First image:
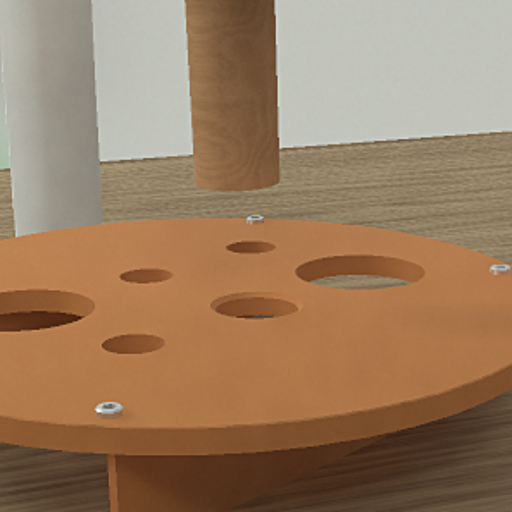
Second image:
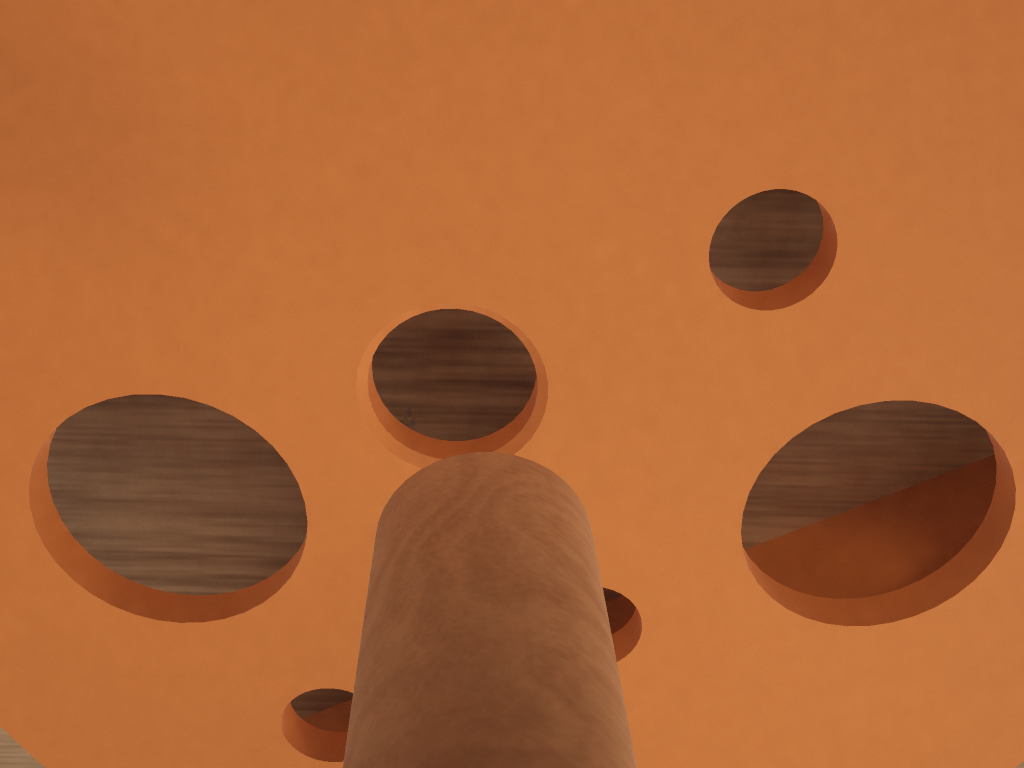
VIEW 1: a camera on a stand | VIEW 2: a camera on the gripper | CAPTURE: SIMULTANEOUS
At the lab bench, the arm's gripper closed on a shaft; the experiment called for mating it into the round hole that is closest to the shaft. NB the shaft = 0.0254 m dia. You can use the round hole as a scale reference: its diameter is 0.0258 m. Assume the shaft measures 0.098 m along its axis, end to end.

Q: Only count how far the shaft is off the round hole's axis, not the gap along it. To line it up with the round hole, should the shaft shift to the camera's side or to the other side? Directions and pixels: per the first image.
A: the other side

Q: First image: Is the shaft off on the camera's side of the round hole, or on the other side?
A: the camera's side

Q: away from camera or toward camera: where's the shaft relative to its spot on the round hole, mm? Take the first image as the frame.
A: toward camera, 1.9 mm

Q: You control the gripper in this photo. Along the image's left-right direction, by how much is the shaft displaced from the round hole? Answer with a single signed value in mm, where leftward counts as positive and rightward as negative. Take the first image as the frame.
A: +5.2 mm

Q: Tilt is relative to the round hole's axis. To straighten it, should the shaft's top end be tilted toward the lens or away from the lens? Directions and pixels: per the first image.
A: Away from the lens, 2 degrees.

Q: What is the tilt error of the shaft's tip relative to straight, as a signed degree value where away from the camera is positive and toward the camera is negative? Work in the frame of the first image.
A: +2°

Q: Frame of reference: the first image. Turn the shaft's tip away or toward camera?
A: toward
